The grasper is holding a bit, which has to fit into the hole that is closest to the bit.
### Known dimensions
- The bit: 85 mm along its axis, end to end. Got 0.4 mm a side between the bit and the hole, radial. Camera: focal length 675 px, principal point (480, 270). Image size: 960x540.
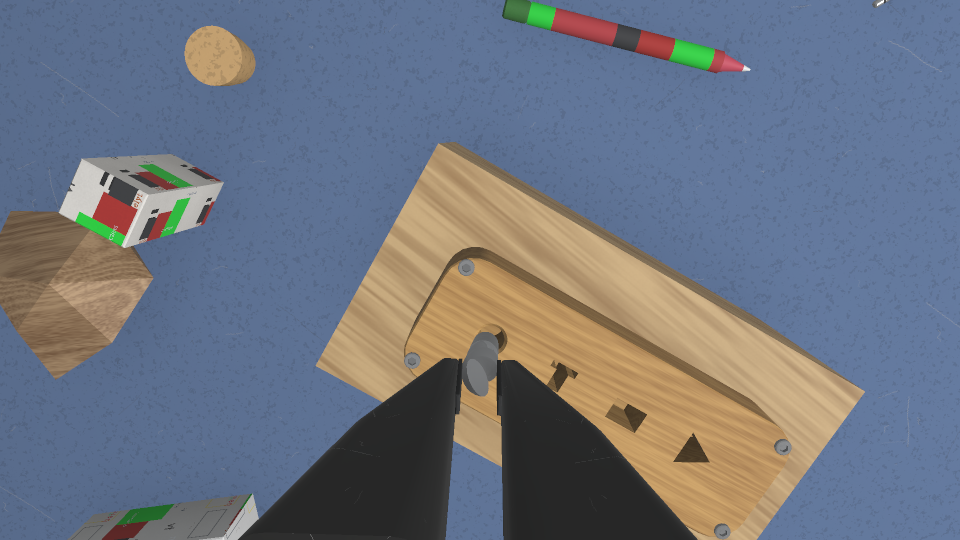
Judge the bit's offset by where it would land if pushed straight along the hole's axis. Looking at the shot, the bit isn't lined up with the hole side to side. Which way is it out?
Left
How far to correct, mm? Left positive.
-1.7 mm
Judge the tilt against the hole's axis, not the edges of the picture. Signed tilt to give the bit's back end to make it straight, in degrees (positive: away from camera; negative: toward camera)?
+12°
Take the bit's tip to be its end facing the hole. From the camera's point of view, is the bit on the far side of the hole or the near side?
The far side
